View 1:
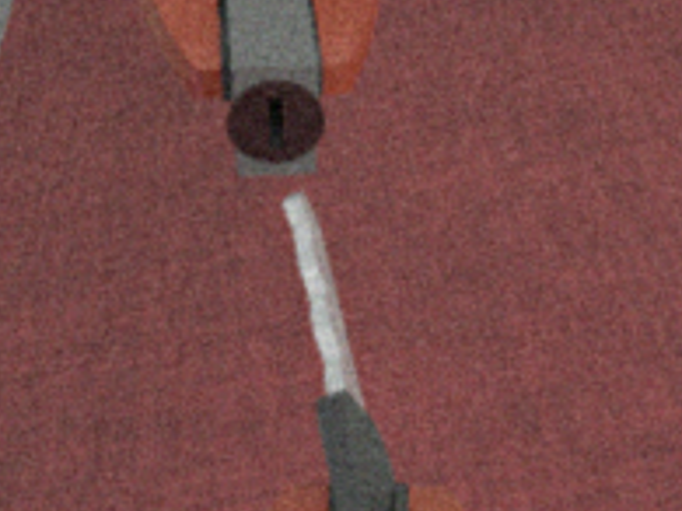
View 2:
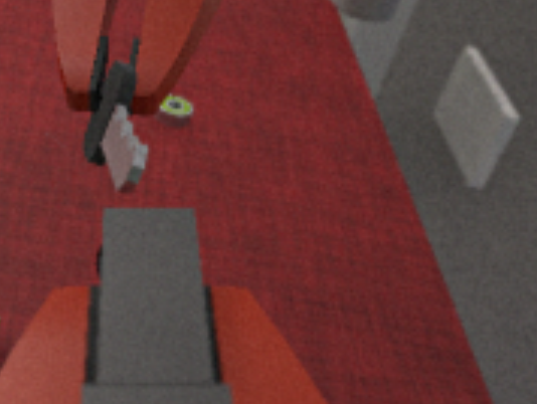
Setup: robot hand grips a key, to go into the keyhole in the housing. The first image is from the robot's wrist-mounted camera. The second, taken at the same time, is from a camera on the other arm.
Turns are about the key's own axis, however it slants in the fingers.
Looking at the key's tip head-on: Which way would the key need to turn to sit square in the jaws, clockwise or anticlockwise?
anticlockwise

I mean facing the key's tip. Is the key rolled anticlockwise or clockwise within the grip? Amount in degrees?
19 deg clockwise

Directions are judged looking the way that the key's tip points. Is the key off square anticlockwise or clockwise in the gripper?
anticlockwise

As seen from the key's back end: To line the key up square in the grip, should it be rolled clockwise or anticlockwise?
clockwise
